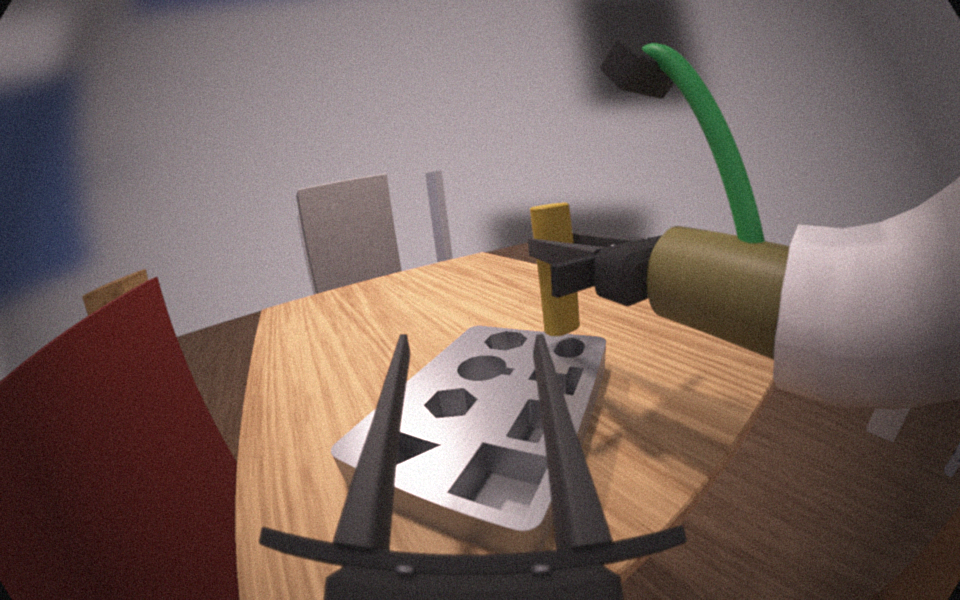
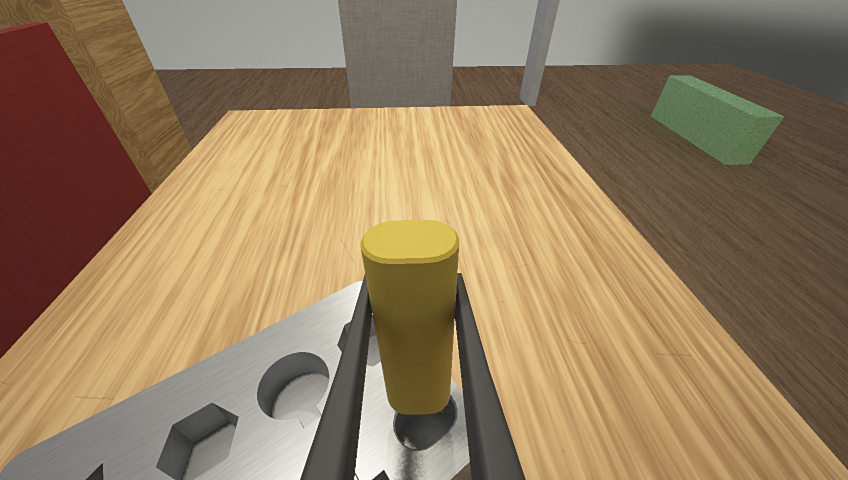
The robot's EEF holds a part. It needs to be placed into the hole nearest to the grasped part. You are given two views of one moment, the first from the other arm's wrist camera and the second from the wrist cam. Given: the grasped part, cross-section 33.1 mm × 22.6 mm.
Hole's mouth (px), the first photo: (569, 347)
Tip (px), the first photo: (562, 329)
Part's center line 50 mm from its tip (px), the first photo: (557, 272)
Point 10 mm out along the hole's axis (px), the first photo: (569, 336)
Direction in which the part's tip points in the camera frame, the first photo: [0.16, 0.94, 0.31]
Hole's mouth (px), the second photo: (425, 416)
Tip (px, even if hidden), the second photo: (418, 393)
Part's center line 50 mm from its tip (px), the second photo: (415, 336)
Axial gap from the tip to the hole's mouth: 16 mm
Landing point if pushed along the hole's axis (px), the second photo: (418, 406)
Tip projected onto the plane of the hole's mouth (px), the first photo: (562, 346)
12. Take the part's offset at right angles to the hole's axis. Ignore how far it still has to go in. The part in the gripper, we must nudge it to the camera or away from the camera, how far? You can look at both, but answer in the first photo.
To the camera, 2 mm.
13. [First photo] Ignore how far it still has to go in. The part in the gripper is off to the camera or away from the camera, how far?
Away from the camera, 2 mm.
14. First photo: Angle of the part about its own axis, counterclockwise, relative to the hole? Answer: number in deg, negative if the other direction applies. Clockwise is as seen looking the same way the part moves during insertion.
-36
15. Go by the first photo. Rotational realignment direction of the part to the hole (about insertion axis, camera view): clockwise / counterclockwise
counterclockwise
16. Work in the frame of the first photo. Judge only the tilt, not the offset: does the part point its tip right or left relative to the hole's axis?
Right
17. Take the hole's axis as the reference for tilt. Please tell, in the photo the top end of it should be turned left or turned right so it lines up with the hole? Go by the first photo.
right
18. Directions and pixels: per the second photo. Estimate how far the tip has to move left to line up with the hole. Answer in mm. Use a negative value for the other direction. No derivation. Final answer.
-4
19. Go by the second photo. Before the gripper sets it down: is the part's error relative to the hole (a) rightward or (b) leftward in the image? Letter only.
b
